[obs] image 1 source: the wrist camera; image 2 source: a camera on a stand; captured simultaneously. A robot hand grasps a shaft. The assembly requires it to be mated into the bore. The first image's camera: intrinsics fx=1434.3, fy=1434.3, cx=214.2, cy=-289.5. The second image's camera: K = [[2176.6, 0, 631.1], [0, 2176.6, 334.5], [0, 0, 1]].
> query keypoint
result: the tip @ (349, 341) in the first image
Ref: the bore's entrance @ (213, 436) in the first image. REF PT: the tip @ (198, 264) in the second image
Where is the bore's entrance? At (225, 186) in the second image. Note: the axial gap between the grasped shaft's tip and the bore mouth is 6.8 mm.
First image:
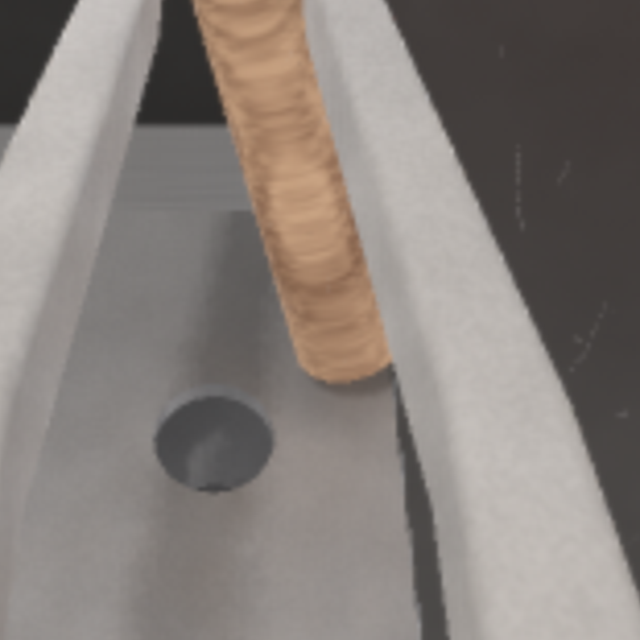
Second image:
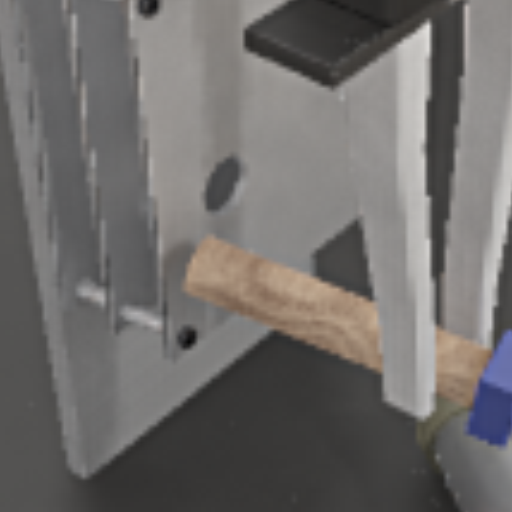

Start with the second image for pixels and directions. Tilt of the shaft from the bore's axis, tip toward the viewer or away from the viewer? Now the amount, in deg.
19° toward
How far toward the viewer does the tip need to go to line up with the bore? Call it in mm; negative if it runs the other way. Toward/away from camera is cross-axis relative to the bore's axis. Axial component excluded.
-6.2
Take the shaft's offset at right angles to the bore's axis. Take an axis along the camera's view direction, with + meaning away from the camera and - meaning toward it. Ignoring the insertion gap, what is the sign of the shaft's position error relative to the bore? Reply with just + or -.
-
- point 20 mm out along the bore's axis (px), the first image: (212, 337)
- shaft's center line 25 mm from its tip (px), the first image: (308, 195)
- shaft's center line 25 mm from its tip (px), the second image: (286, 300)
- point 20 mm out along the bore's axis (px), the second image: (285, 212)
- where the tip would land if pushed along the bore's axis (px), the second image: (178, 255)
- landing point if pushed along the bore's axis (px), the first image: (348, 373)
